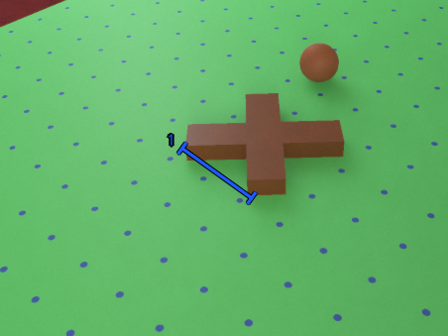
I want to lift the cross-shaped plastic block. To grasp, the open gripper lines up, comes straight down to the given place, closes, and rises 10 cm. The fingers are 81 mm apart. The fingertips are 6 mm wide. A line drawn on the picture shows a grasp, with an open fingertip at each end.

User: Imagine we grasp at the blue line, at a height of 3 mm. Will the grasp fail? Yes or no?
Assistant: Yes
